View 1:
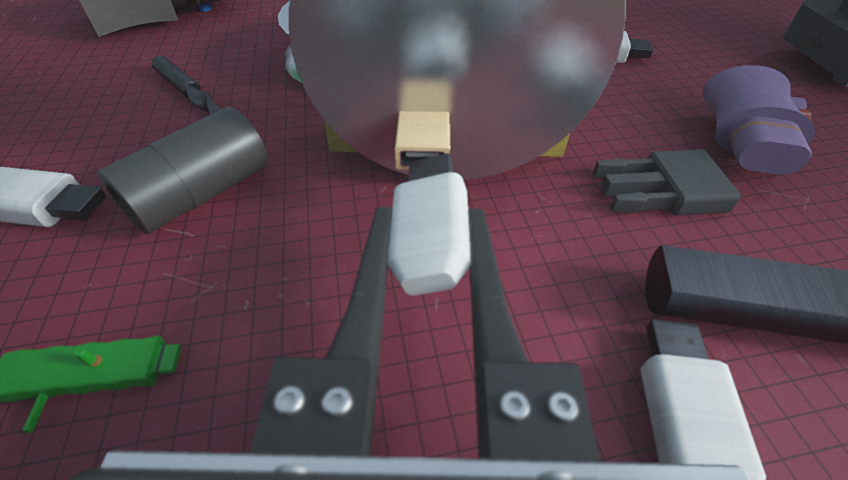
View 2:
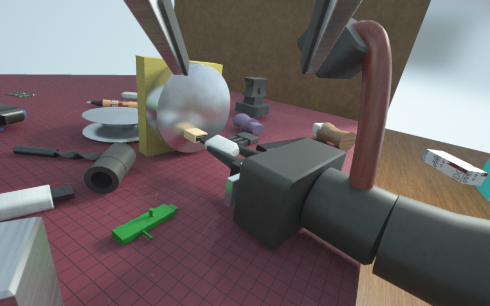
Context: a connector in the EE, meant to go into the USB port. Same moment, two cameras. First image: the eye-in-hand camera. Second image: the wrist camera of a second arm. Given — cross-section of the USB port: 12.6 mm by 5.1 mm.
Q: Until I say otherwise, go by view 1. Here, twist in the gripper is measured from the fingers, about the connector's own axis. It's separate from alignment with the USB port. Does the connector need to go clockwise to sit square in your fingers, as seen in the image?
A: Yes
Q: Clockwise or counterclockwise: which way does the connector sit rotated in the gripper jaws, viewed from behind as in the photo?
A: Counterclockwise
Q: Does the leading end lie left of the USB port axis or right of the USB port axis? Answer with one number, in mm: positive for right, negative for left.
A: 2.5
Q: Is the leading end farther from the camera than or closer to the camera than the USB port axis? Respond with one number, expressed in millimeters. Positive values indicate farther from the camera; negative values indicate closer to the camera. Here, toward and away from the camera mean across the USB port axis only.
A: -0.2
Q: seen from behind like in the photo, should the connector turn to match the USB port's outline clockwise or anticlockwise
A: clockwise
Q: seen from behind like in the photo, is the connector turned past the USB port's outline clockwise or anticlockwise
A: anticlockwise
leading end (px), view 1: (431, 163)
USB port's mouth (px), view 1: (422, 158)
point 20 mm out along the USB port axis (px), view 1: (420, 206)
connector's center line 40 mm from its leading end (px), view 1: (428, 272)
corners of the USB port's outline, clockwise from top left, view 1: (400, 151), (444, 152), (443, 166), (401, 165)
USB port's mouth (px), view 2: (201, 138)
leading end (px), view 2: (204, 138)
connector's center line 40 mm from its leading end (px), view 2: (232, 152)
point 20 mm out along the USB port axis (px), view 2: (214, 144)
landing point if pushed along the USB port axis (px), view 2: (203, 137)
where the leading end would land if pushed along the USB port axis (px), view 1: (431, 158)
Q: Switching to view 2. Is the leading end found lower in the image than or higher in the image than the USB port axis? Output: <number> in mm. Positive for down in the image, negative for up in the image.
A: -1.4
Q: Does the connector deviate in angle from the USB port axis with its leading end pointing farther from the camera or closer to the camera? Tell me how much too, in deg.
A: 0°
